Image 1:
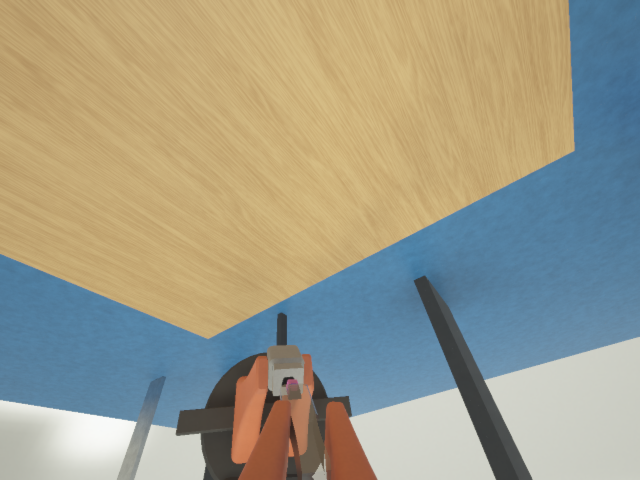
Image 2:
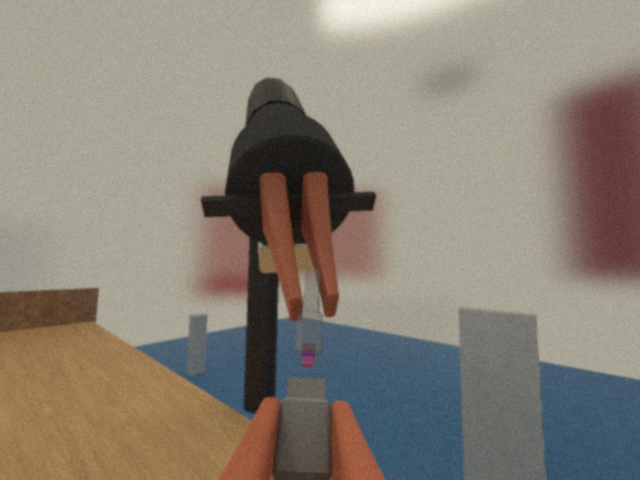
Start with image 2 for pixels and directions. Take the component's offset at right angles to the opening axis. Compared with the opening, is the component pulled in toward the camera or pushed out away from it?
Pushed out
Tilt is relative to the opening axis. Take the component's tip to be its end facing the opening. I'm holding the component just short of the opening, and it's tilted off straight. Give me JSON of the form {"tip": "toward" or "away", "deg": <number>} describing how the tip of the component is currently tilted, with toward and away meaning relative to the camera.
{"tip": "away", "deg": 3}
